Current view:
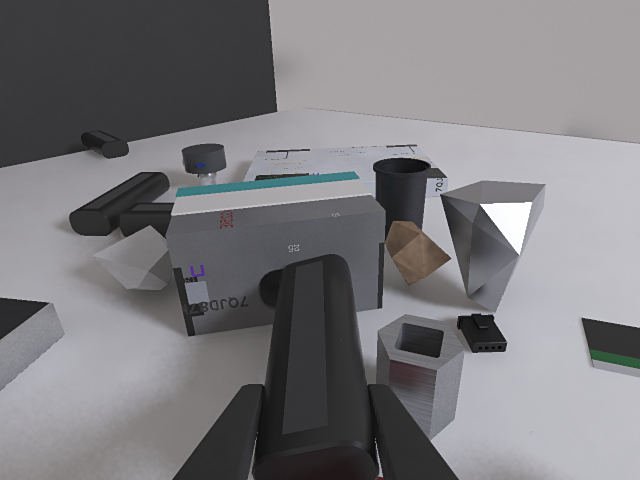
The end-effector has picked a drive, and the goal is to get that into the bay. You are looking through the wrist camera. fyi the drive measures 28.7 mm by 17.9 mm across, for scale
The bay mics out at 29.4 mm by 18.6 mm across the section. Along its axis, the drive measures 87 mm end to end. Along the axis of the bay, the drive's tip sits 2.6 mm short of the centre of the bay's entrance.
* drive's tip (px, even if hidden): [315, 276]
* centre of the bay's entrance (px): [294, 287]
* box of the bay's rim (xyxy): [259, 266, 328, 308]
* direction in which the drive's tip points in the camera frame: [0.00, -0.44, 0.90]
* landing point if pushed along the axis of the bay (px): [314, 272]

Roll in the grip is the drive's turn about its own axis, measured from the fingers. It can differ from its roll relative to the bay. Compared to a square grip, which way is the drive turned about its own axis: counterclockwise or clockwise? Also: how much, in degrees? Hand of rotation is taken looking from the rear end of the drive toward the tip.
16 degrees counterclockwise

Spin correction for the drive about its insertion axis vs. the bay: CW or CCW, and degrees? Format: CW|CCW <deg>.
CW 13

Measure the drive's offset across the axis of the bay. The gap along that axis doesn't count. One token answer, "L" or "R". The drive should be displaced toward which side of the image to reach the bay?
L

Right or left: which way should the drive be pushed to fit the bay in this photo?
It should be pushed to the left.

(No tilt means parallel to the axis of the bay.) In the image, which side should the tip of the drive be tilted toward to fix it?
Left

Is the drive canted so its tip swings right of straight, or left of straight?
Right

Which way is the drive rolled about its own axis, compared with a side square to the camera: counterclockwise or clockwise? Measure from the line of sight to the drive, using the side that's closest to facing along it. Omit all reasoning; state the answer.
counterclockwise

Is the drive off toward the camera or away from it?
toward
